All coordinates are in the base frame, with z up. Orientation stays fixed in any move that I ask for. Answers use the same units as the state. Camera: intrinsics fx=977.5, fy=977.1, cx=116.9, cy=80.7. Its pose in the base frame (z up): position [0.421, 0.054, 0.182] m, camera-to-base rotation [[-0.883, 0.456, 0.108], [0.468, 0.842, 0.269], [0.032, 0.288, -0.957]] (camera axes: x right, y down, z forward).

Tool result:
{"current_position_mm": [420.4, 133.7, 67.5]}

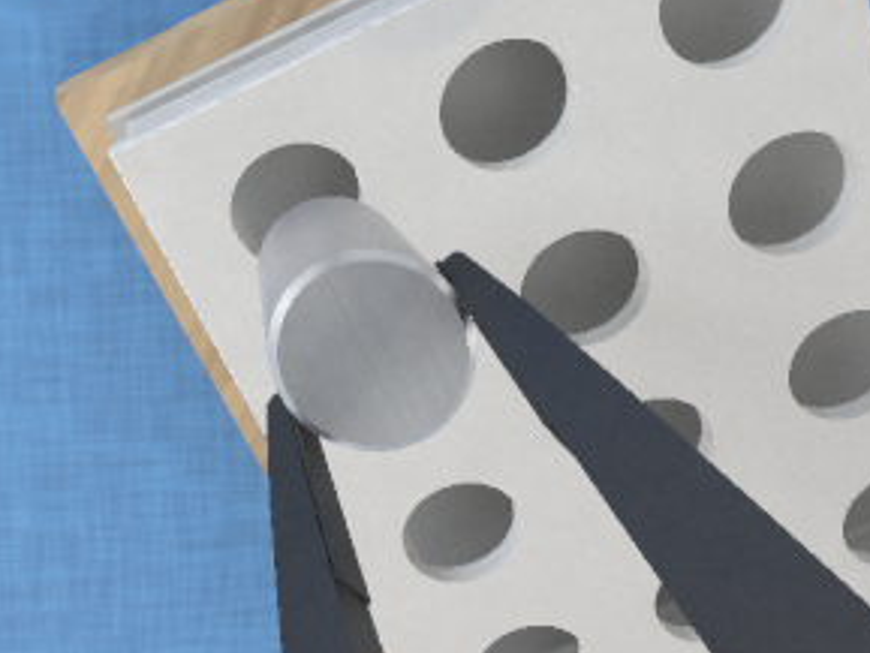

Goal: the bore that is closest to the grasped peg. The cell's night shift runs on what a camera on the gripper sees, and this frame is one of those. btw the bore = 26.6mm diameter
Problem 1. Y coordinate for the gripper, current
133.7

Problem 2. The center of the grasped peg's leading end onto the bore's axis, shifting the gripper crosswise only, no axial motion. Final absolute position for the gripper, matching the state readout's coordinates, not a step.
[420.8, 133.2, 67.5]

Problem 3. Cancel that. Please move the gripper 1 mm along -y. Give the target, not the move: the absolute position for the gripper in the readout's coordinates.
[420.4, 132.7, 67.5]
